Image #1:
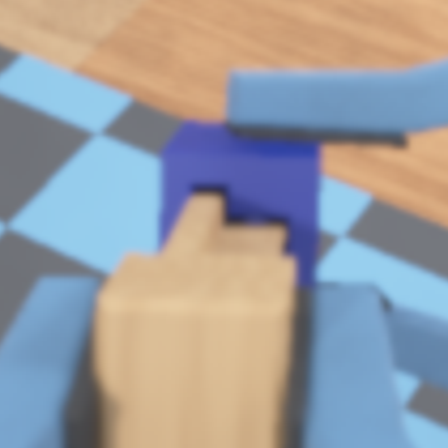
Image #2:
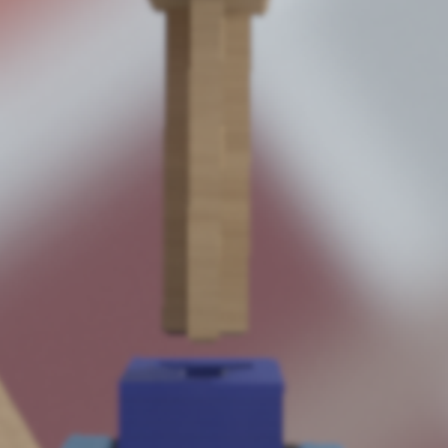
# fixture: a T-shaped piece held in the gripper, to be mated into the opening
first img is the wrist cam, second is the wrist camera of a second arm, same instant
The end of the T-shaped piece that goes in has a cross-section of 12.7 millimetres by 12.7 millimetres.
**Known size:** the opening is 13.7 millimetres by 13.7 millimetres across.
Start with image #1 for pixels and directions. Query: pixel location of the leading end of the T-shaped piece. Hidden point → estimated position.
[236, 242]

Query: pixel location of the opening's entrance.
[238, 235]

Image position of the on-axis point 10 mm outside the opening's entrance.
[234, 250]

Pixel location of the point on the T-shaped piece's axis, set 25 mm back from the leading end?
[223, 284]

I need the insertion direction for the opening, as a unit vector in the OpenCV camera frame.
[-0.03, -0.13, 0.99]

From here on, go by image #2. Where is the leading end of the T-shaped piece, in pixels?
[204, 337]

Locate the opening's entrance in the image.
[203, 369]

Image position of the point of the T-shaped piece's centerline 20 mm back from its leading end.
[205, 199]

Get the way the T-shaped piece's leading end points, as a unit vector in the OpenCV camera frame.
[-0.02, 0.99, 0.10]

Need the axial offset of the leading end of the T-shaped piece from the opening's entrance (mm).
5

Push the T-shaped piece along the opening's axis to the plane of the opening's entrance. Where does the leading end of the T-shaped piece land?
[203, 369]

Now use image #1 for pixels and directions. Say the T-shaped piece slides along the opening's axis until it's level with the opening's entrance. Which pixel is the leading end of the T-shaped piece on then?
[238, 235]

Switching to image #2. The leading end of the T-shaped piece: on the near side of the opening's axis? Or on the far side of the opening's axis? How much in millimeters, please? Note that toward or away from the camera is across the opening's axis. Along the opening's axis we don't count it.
0 mm
